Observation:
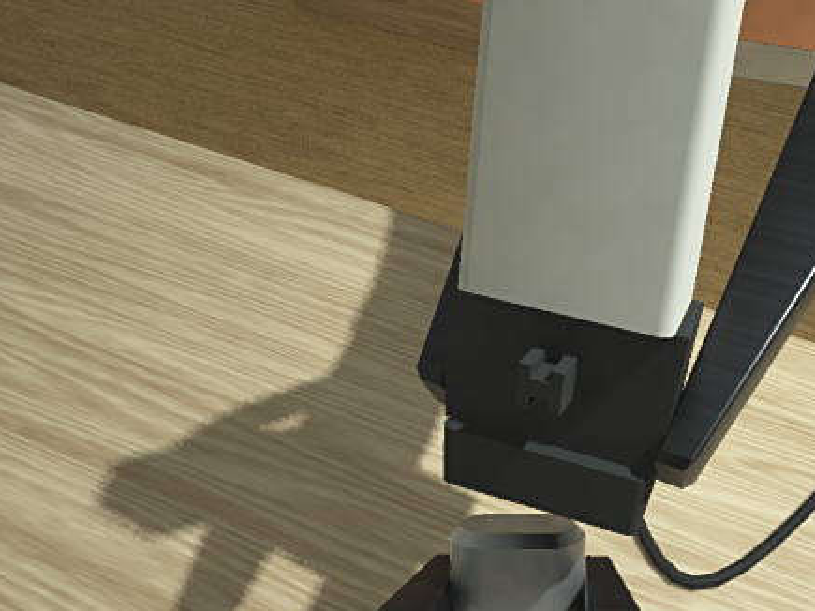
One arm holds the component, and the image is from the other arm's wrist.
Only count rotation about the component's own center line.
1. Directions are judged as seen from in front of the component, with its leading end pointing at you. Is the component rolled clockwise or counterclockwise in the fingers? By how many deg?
7.3° clockwise

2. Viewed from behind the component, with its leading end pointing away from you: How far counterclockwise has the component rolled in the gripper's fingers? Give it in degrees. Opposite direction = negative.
+7.3

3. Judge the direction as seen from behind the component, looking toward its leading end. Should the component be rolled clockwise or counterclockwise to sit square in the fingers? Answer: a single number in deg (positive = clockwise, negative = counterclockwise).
+7.3
